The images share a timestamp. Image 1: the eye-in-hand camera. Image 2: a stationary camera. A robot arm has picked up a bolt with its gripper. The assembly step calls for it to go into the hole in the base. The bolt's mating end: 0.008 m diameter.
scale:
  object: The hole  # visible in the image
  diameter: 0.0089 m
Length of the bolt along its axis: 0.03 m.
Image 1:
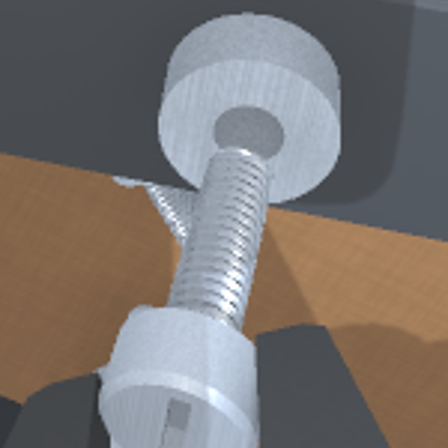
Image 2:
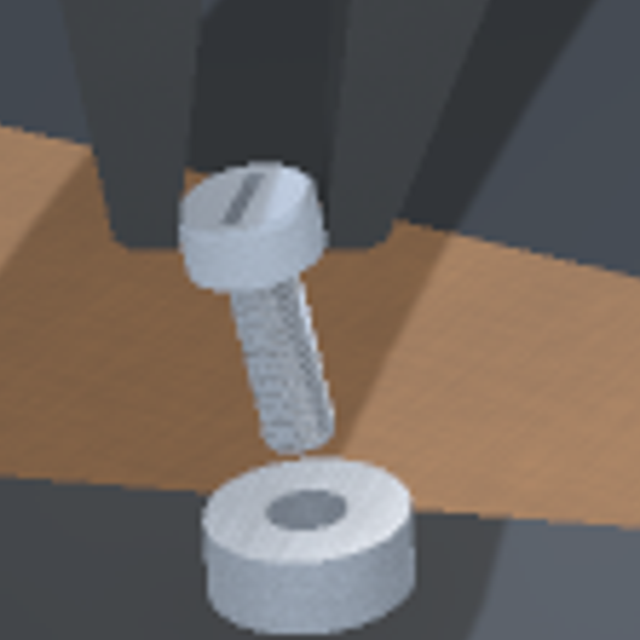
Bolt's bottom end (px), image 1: (240, 171)
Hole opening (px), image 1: (248, 134)
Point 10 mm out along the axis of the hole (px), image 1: (243, 196)
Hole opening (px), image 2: (307, 510)
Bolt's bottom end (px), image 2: (301, 434)
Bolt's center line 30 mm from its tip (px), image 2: (244, 201)
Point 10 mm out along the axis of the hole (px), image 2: (301, 429)
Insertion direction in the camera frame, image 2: [0.01, 0.93, 0.37]
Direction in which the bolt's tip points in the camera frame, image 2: [0.14, 0.89, 0.44]
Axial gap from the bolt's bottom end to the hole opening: 8.3 mm
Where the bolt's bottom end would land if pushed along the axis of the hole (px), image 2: (305, 500)
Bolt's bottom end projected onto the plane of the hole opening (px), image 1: (244, 120)

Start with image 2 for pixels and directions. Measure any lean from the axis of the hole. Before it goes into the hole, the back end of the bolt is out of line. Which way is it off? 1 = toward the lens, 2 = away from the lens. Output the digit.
1

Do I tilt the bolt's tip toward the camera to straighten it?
Yes.

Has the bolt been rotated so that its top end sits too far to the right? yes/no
no

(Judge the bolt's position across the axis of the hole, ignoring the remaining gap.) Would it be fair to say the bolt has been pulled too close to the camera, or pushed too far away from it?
pushed
